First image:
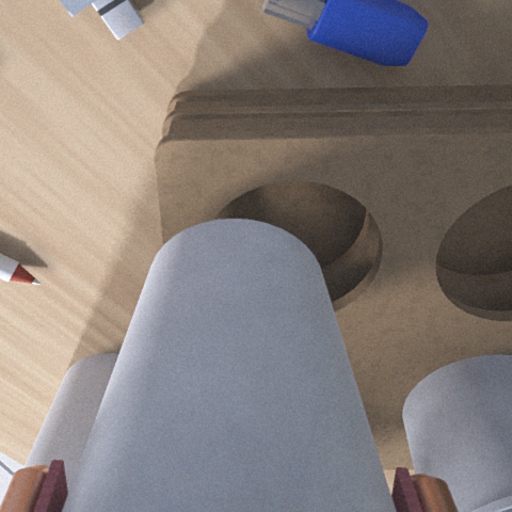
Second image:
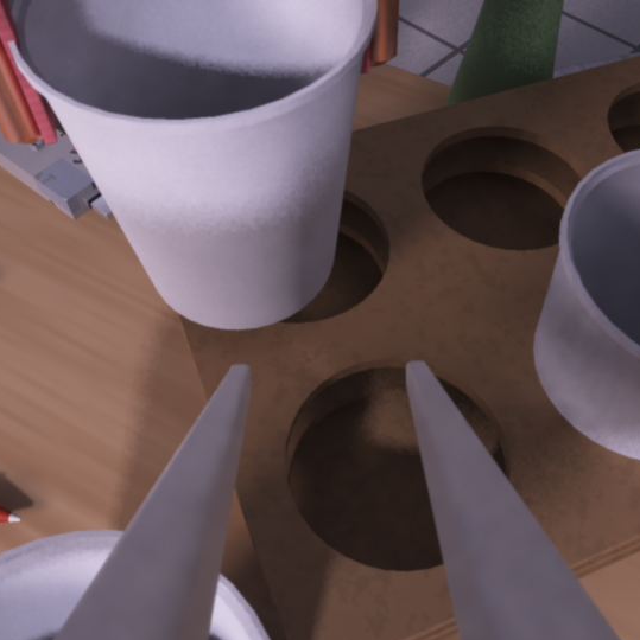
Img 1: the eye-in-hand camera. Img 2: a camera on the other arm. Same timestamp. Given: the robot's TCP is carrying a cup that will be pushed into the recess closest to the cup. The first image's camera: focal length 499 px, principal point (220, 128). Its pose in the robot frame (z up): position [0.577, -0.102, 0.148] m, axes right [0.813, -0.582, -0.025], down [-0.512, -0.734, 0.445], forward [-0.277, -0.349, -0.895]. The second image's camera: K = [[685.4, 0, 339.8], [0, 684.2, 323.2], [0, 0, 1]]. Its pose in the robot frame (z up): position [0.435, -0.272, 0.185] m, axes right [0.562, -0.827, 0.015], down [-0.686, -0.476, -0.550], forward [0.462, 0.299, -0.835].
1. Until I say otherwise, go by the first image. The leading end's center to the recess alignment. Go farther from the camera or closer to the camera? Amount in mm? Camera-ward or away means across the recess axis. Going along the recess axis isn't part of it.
2 mm closer
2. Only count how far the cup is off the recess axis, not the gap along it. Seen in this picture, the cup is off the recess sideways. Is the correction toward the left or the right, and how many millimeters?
Toward the right, 17 mm
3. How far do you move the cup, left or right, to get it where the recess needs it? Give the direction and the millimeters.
17 mm right
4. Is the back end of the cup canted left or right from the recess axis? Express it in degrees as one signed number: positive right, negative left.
-1
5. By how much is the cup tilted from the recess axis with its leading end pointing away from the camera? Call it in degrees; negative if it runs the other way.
-2
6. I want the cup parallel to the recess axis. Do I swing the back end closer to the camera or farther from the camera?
Closer
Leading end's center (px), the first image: (235, 287)
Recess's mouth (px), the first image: (291, 257)
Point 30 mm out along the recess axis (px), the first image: (304, 341)
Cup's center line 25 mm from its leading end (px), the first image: (233, 367)
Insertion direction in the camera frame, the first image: [0.02, -0.45, 0.90]
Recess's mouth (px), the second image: (297, 246)
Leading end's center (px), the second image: (242, 251)
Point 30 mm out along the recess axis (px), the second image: (293, 168)
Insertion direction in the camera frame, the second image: [-0.02, 0.55, 0.83]
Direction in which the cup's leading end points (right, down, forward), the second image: [-0.01, 0.52, 0.85]
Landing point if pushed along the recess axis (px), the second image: (245, 271)
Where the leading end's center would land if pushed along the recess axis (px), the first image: (235, 266)
